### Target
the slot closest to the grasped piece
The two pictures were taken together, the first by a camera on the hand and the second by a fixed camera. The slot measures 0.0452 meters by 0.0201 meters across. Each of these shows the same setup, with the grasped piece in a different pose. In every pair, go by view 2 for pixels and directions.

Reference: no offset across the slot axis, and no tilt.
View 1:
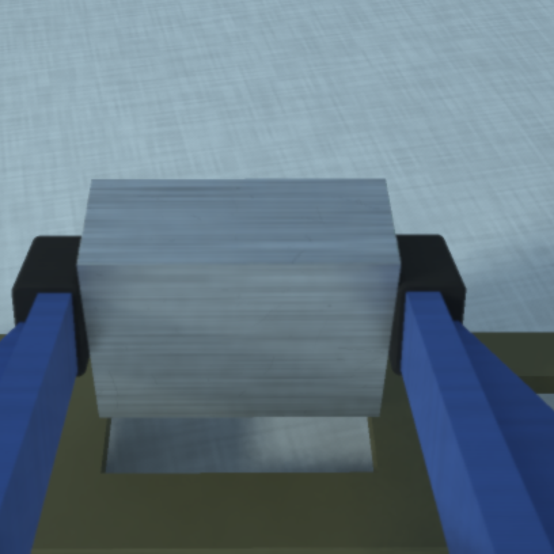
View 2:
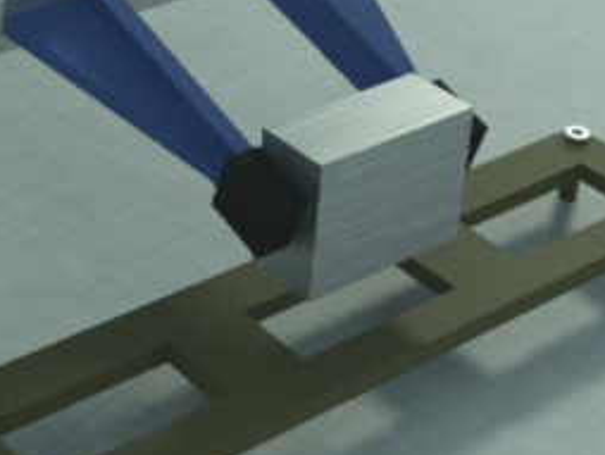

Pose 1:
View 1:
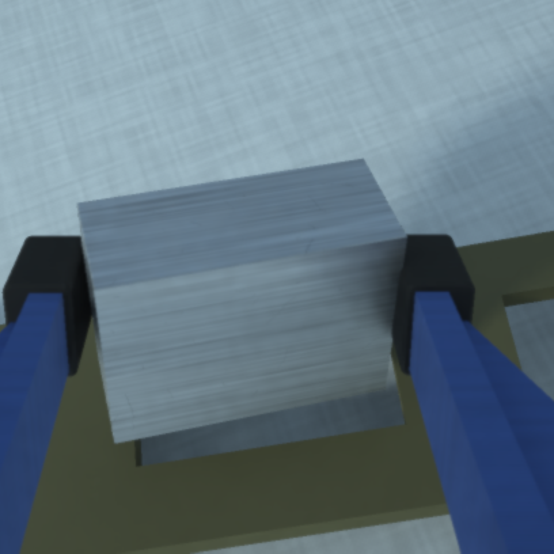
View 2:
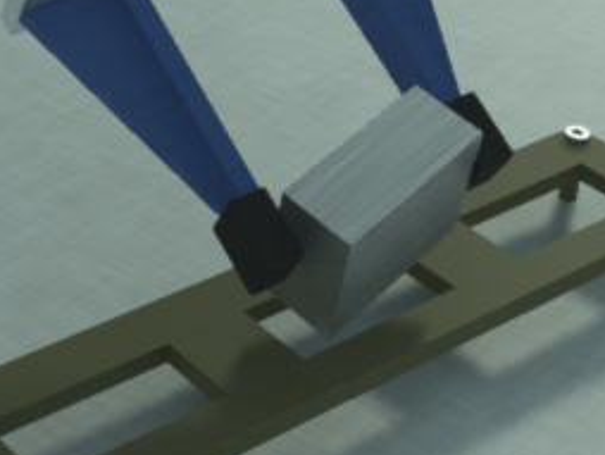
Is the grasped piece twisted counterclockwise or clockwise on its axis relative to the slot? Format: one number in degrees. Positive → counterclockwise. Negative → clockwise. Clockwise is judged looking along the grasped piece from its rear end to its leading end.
9
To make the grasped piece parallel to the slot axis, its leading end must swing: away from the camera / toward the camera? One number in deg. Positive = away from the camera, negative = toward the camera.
-19
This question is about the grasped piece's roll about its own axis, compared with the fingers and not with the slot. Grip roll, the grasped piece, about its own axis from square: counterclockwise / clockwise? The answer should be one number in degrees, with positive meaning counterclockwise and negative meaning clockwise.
14
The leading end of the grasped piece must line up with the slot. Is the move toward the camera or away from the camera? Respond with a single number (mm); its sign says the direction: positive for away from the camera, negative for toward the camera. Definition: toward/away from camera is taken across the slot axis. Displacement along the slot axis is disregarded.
-2.3
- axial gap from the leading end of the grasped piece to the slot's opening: 9.5 mm

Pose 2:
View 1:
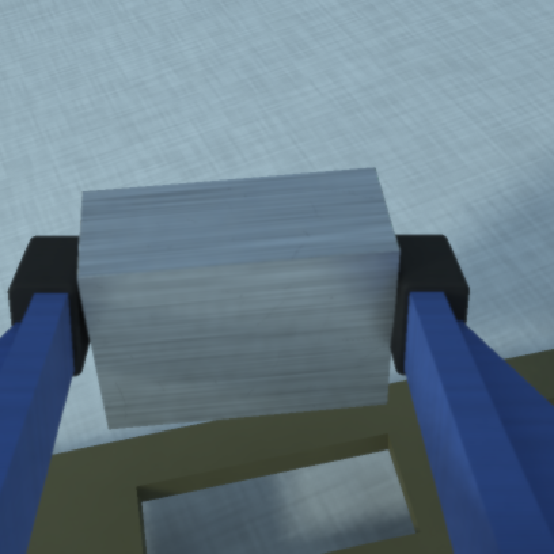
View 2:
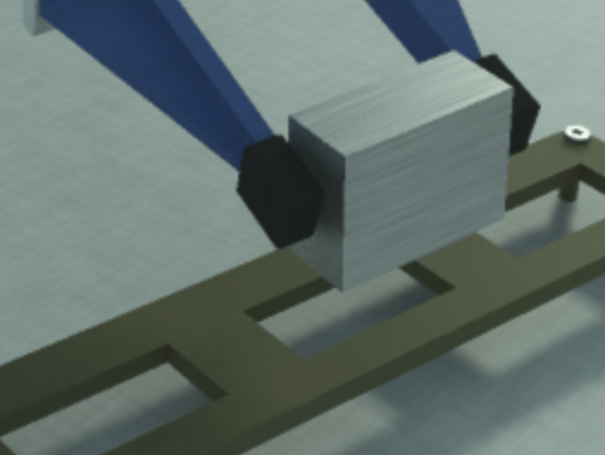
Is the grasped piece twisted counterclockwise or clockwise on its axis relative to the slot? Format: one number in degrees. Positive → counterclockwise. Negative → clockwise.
-4
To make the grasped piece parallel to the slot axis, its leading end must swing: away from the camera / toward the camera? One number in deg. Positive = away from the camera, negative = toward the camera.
-4
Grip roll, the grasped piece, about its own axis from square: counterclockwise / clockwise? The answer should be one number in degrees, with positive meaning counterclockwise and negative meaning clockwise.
4
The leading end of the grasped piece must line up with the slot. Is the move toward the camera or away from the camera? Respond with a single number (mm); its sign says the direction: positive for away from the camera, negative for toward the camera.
7.3
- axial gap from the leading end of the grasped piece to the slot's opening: 23.0 mm

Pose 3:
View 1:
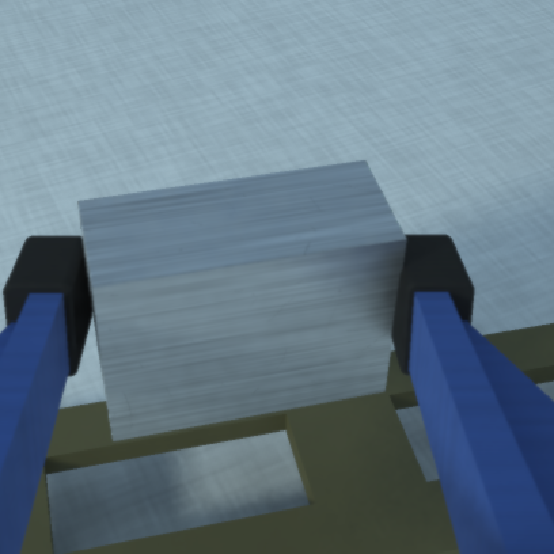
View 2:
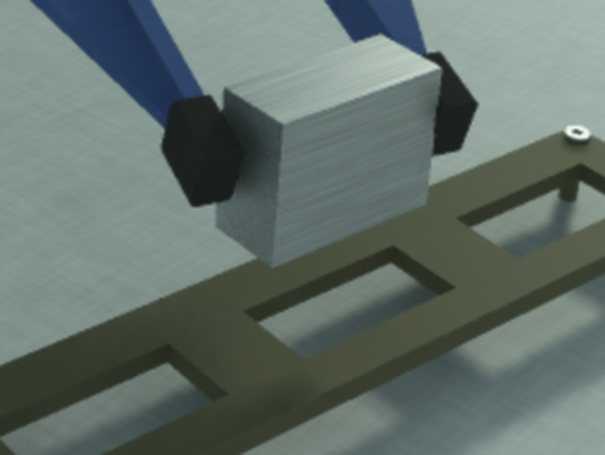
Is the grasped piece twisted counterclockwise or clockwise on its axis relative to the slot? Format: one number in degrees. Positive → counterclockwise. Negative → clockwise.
0
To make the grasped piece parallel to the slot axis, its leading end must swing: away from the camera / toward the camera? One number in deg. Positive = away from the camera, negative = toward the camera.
1
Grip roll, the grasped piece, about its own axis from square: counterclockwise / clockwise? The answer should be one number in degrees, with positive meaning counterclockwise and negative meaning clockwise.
13
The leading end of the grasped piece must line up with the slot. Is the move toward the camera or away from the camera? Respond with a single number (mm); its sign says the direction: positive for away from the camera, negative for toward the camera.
8.0
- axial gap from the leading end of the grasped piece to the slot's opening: 25.7 mm

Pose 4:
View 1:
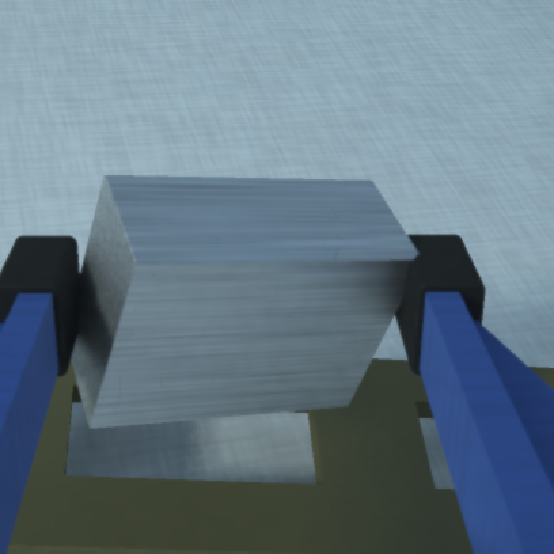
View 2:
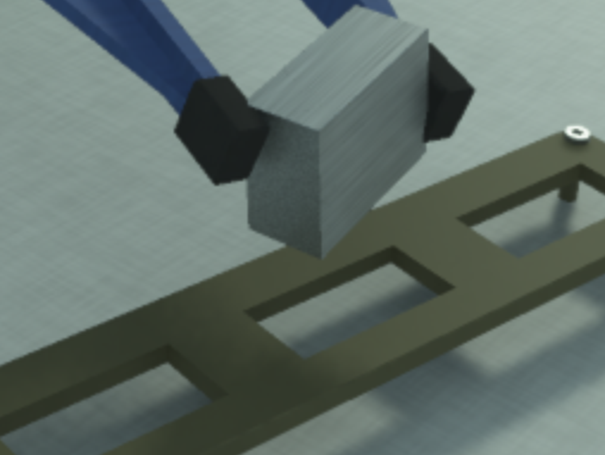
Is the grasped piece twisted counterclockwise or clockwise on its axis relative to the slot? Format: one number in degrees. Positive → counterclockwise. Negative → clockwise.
16
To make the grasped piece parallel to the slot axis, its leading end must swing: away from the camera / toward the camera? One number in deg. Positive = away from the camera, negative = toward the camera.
-7
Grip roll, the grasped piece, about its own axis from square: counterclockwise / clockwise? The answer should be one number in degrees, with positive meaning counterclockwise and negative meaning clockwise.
19
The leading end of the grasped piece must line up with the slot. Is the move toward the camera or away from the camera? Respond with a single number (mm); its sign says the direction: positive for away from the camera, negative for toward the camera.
-5.1
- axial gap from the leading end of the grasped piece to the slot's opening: 24.2 mm

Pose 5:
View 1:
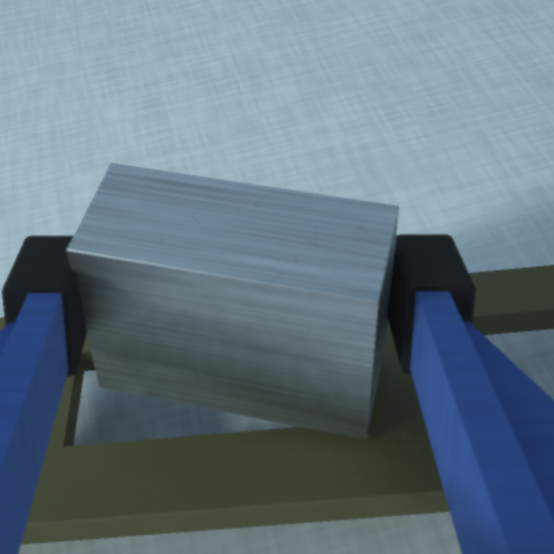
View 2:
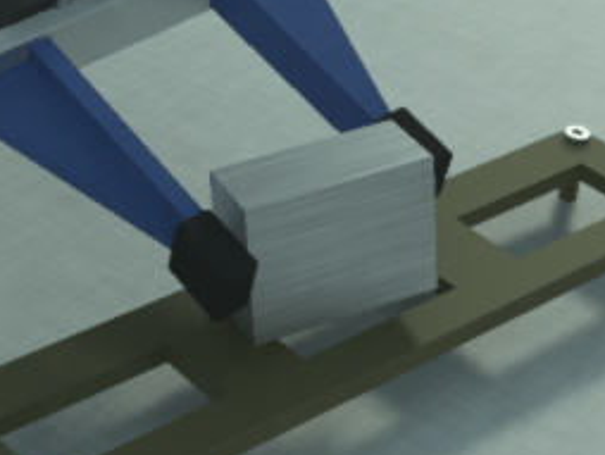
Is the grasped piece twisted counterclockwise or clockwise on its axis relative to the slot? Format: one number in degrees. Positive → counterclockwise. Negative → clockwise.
-15
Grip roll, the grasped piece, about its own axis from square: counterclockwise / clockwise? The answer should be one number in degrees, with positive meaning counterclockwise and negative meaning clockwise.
-15
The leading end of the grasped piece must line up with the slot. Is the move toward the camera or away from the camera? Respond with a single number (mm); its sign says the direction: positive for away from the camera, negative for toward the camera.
5.1
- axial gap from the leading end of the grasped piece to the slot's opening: 3.8 mm
